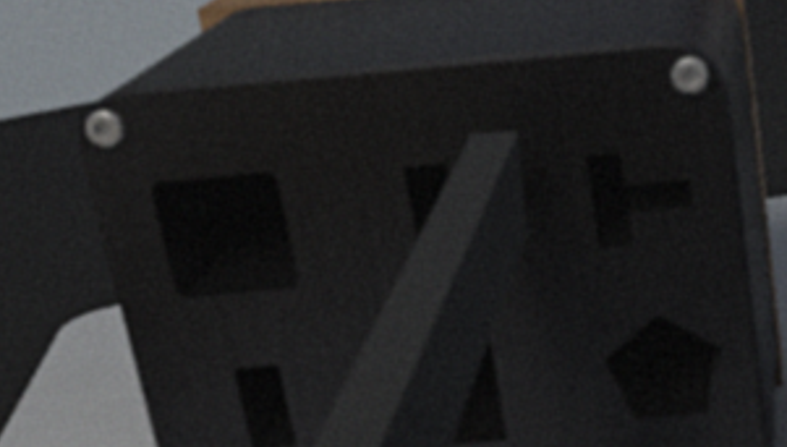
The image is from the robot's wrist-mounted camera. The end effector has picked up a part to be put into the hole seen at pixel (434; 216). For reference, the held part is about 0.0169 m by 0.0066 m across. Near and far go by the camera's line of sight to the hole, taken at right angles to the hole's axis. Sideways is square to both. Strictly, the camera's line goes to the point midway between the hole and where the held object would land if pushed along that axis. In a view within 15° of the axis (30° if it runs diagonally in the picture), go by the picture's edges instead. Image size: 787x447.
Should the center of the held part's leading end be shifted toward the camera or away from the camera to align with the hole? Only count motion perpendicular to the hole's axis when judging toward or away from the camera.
Away
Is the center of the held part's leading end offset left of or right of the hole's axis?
Right
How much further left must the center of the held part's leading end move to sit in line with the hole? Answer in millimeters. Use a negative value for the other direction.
6
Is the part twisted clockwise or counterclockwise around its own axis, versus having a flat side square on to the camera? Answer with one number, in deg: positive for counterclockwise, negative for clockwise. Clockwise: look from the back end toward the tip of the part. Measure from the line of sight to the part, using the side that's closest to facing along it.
25.9
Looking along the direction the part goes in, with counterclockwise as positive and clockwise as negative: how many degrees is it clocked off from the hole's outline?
-4.6°
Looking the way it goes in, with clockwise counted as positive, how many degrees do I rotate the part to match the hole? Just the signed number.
-4.6
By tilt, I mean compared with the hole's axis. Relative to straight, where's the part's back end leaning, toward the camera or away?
It's leaning away from the camera.
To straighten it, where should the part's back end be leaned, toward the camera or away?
It should be leaned toward the camera.
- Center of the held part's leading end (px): (500, 185)
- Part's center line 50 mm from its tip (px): (426, 357)
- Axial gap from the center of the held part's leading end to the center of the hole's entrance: 10 mm
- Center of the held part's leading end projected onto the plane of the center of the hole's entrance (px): (511, 164)
